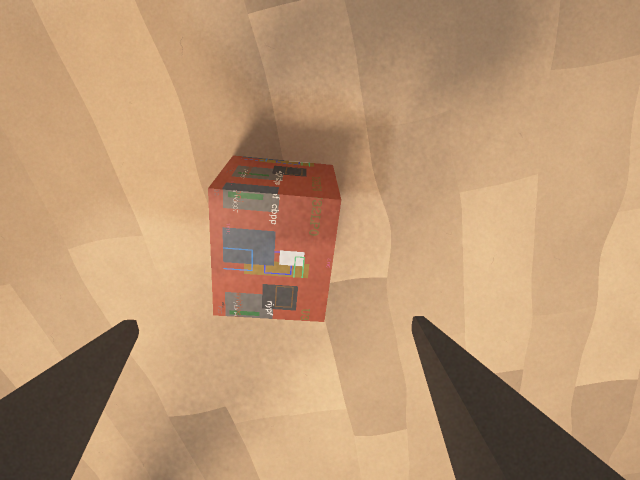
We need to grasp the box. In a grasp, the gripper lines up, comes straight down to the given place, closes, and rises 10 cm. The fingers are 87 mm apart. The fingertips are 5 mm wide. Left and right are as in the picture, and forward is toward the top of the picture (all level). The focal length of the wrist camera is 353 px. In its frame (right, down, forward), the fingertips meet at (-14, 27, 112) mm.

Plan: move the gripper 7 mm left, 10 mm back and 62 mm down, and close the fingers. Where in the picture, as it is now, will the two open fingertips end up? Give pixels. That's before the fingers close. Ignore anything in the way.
(182, 255) and (362, 254)

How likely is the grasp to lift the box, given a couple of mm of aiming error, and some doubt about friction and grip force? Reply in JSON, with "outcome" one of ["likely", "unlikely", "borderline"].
{"outcome": "borderline"}
